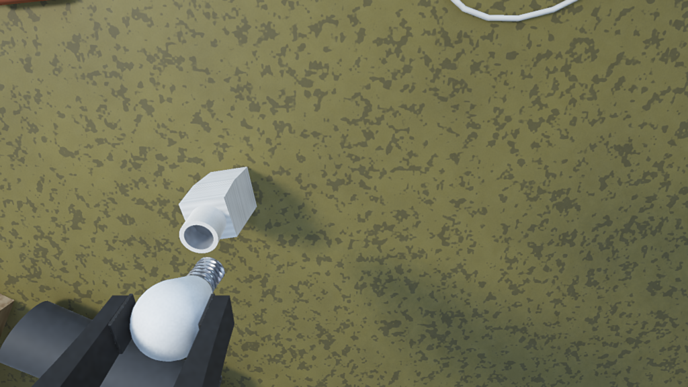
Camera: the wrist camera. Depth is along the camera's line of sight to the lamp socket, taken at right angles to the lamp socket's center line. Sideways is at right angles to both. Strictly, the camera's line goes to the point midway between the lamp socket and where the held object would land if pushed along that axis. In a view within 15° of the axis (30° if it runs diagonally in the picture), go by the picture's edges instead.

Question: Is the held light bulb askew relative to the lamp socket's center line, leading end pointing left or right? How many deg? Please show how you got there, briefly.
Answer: Leading end at [211, 268]
30 mm back along its center line: [170, 324]
If it were straight, that would be at [185, 324]
The difference has a component of 12.8 px left
At about 3.07 px/mm, that's 12.8 / 3.07 = 4.2 mm
Its tail end leans asin(4.2 / 30) = 8° that way, so its leading end points right
So: right, 8°
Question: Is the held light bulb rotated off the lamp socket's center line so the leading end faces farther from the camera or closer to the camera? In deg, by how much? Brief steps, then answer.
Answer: Leading end at [211, 268]
30 mm back along its center line: [170, 324]
If it were straight, that would be at [185, 324]
The difference has a component of 6.3 px farther from the camera
At about 2.14 px/mm, that's 6.3 / 2.14 = 2.9 mm
Its tail end leans asin(2.9 / 30) = 6° that way, so its leading end points closer to the camera
So: closer, 6°
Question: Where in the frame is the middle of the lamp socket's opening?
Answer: [198, 237]
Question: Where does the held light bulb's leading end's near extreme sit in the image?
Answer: [216, 258]
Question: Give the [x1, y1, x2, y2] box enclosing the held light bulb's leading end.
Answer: [198, 256, 225, 279]
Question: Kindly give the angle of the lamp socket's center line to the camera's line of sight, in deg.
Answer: 39°
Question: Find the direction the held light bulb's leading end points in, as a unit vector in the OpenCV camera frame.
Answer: [0.17, -0.46, 0.87]
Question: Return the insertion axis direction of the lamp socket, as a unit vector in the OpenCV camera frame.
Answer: [0.00, -0.46, 0.89]
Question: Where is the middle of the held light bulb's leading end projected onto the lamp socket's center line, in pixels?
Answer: [181, 267]
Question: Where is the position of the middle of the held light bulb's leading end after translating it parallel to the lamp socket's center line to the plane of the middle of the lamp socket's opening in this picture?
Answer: [225, 238]
